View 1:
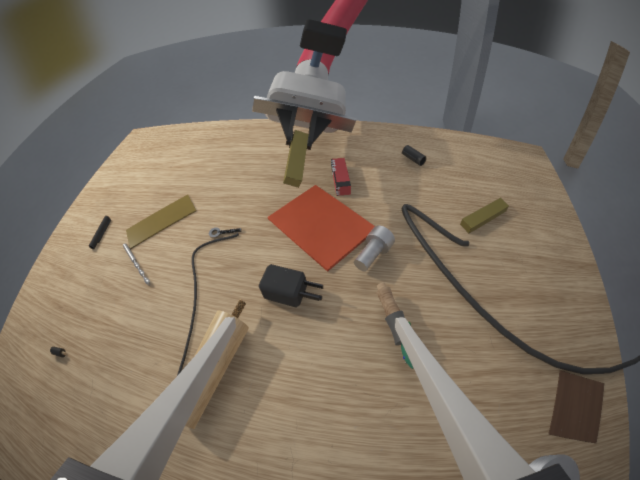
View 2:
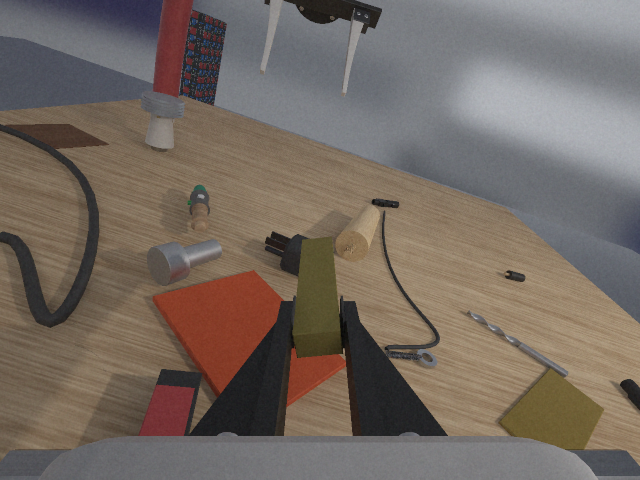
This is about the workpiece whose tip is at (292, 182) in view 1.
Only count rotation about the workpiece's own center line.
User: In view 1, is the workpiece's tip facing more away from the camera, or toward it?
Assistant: toward

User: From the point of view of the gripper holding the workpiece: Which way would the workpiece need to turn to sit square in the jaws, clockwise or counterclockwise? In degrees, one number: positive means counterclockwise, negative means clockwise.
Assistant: -7
